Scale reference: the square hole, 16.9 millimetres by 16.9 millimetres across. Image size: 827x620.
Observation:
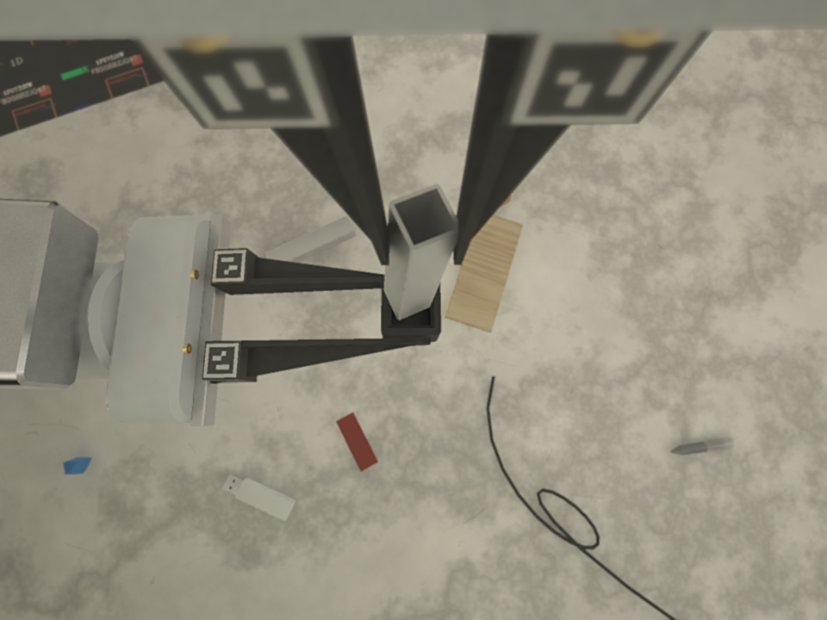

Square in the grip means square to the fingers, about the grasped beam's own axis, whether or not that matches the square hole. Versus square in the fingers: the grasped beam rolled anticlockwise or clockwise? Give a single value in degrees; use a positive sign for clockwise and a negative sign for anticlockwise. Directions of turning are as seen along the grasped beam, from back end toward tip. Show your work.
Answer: Across its tip, its midline runs from (390, 304) to (423, 290)
Square in the fingers, that would run from (388, 297) to (425, 297)
So it's rolled about 25° anticlockwise
Answer: -25
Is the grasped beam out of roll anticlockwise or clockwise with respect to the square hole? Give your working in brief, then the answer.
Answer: Across its tip, its midline runs from (390, 304) to (423, 290)
Matched to the square hole, that would run from (388, 297) to (425, 297)
So it's rolled about 25° anticlockwise
Answer: Anticlockwise
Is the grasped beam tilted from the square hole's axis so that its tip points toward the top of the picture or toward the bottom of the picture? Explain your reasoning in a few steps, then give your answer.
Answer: Tip at (407, 297)
50 mm back along its center line: (417, 251)
If it were straight, that would be at (408, 258)
The difference has a component of 7.7 px toward the top of the picture
At about 3.08 px/mm, that's 7.7 / 3.08 = 2.5 mm
Its back end leans asin(2.5 / 50) = 3° that way, so its tip points toward the bottom of the picture
Answer: Down
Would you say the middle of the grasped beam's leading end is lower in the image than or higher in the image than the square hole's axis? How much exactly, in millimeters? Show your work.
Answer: Tip at (407, 297), square hole at (411, 305)
Gap along the axis ≈ 9.5 mm
Pushed straight in, it lands at (406, 302)
Its miss has a component of 2.6 px toward the top of the picture
Scale that way ≈ 2.26 px/mm
Offset = 2.6 / 2.26 = 1.2 mm
Answer: 1.2 mm higher
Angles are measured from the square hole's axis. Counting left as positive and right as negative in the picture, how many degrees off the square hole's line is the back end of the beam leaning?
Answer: -3°
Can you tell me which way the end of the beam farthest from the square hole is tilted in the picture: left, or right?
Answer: Right
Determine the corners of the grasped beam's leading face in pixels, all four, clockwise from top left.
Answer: (383, 288), (415, 274), (431, 306), (398, 320)
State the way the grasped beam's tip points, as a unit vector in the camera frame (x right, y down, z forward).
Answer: [-0.09, 0.27, 0.96]
